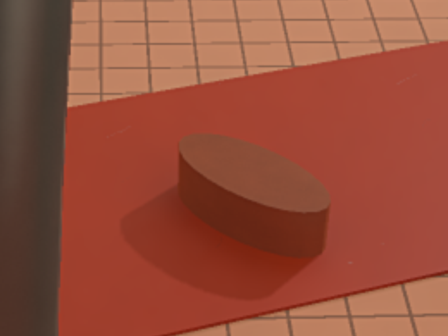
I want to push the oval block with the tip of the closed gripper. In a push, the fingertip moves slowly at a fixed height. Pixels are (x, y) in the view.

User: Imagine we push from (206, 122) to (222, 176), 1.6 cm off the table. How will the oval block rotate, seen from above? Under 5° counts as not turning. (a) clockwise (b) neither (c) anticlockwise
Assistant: c

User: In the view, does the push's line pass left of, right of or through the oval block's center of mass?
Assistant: Left of it

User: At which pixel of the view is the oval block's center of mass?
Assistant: (251, 193)

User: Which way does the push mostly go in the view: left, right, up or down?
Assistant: down
